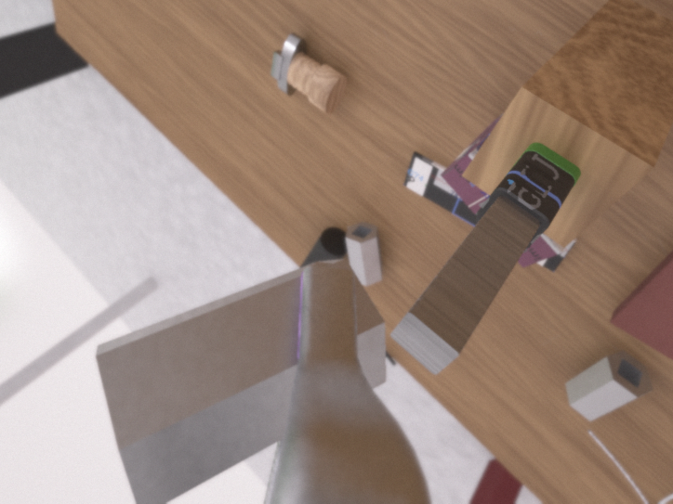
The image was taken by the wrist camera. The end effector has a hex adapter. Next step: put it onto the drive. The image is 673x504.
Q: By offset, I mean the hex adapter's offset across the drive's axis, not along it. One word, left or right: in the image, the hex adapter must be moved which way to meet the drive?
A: right
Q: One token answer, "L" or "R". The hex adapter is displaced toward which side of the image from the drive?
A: L
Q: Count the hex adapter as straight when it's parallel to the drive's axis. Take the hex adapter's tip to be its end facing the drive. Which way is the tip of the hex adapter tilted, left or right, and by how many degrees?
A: Right, 21.3 degrees
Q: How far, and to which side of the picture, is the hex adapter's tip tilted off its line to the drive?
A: 21.3° to the right
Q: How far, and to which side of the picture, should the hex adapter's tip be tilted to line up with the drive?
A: 21.3° to the left
